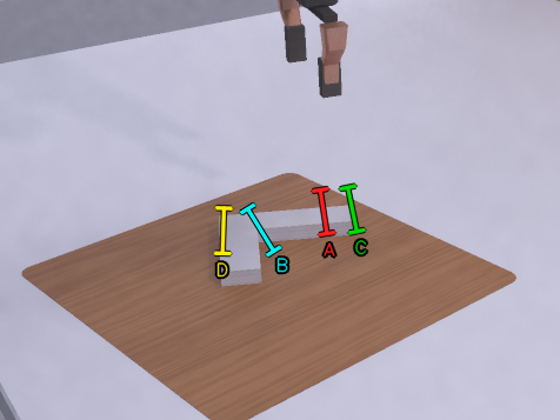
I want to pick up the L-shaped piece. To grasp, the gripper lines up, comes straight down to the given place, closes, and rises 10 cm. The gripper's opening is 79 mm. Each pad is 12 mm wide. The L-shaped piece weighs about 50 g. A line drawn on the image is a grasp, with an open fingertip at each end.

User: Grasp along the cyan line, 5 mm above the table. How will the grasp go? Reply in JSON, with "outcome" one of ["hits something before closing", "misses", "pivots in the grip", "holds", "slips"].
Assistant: {"outcome": "holds"}
